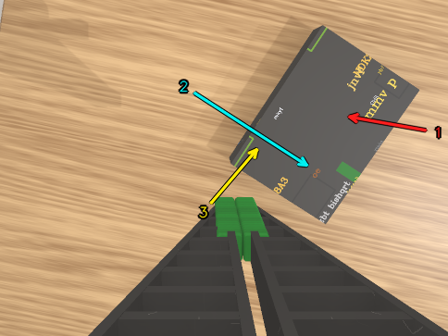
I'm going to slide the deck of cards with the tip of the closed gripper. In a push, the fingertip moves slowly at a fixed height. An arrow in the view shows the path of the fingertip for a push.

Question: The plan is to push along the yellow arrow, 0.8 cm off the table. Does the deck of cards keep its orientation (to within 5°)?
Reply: No.
